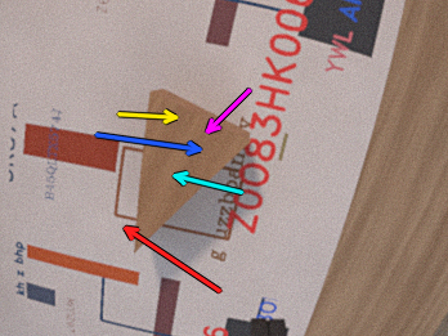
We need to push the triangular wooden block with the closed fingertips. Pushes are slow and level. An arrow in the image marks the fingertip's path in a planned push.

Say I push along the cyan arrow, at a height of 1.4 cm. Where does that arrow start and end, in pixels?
From (241, 192) to (175, 175)

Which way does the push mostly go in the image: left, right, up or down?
left

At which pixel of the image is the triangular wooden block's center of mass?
(180, 158)

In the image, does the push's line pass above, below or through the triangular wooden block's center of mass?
Below it

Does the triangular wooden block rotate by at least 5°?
Yes
